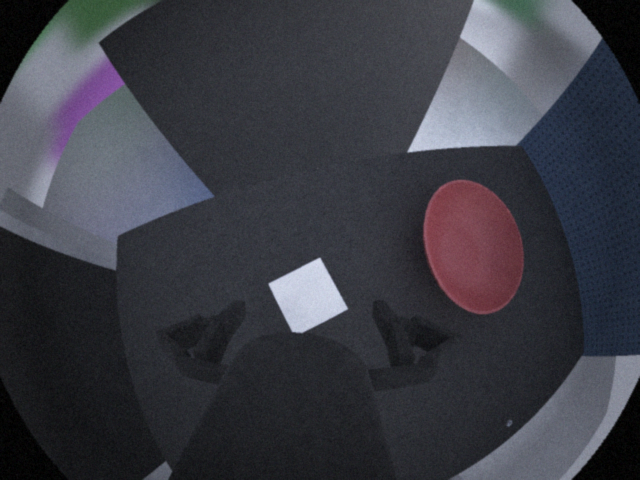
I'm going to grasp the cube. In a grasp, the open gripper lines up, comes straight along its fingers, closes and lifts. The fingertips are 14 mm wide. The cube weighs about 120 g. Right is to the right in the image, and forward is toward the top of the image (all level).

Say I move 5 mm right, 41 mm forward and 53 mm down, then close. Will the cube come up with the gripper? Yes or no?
Yes

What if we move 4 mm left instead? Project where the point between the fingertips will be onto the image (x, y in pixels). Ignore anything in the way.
(302, 310)

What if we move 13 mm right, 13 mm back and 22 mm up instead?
(326, 332)

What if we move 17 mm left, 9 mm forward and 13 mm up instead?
(282, 298)

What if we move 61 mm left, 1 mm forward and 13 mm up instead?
(222, 304)

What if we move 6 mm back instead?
(307, 319)

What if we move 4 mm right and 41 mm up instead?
(310, 313)

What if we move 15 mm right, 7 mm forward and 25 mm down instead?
(327, 301)
